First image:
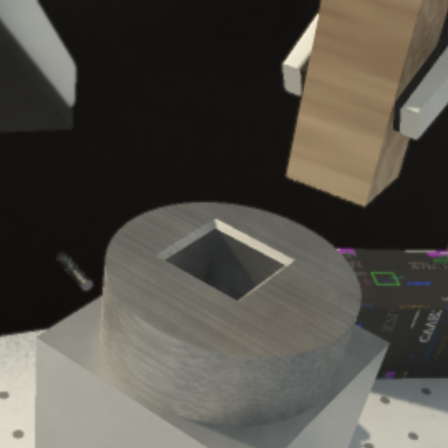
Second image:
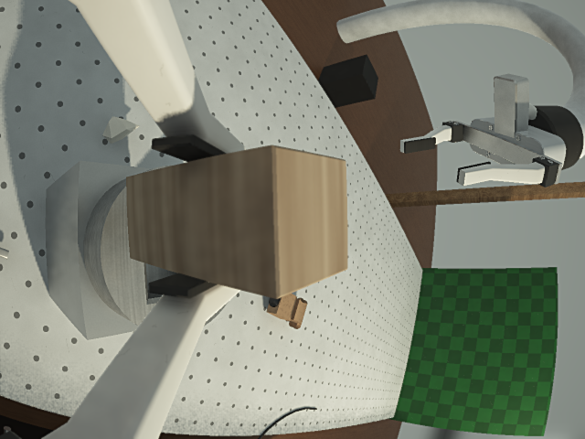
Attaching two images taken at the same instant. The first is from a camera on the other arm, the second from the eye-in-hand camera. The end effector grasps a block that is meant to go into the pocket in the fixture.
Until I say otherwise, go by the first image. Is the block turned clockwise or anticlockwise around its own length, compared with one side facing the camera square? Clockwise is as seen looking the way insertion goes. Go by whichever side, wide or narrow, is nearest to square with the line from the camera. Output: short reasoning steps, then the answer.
Across its tip, its midline runs from (306, 164) to (380, 191)
Square to the camera, that would run from (302, 169) to (383, 186)
So it's rolled about 19° clockwise
Final answer: clockwise

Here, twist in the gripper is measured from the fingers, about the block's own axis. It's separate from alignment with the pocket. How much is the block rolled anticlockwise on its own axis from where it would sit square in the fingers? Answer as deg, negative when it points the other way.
4

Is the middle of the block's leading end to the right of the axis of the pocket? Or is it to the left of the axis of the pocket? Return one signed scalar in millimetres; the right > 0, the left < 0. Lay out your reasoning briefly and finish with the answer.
Tip at (342, 177), pocket at (226, 257)
Gap along the axis ≈ 29.9 mm
Pushed straight in, it lands at (319, 258)
Its miss has a component of 90.2 px to the right
Scale that way ≈ 3.04 px/mm
Offset = 90.2 / 3.04 = 29.7 mm
Final answer: 29.7

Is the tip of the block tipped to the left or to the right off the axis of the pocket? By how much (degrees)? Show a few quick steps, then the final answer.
Tip at (342, 177)
50 mm back along its center line: (385, 4)
If it were straight, that would be at (392, 8)
The difference has a component of 7.1 px to the left
At about 3.75 px/mm, that's 7.1 / 3.75 = 1.9 mm
Its rear end leans asin(1.9 / 50) = 2° that way, so its tip points to the right
Final answer: 2° right

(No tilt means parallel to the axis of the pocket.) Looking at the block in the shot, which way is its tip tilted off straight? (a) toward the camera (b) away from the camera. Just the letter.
a

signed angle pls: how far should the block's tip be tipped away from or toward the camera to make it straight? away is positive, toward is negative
+2°

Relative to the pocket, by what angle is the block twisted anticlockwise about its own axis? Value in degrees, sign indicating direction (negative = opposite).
4

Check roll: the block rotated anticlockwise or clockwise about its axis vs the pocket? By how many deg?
4° anticlockwise

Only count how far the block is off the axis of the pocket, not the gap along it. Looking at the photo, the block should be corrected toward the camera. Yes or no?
Yes

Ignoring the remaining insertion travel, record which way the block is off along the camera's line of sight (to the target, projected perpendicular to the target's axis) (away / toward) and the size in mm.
Away, 12.4 mm
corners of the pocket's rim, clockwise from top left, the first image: (164, 255), (216, 223), (286, 260), (237, 296)
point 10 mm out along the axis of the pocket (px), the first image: (231, 231)
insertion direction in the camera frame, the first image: [-0.14, 0.70, 0.70]
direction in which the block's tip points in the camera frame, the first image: [-0.11, 0.73, 0.67]
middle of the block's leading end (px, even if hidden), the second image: (160, 215)
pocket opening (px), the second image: (175, 265)
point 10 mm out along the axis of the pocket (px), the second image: (186, 267)
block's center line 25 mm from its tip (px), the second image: (202, 216)
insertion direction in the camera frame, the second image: [-0.80, 0.04, 0.60]
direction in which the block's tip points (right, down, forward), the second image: [-0.79, -0.01, 0.61]
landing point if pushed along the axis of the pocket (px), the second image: (127, 218)
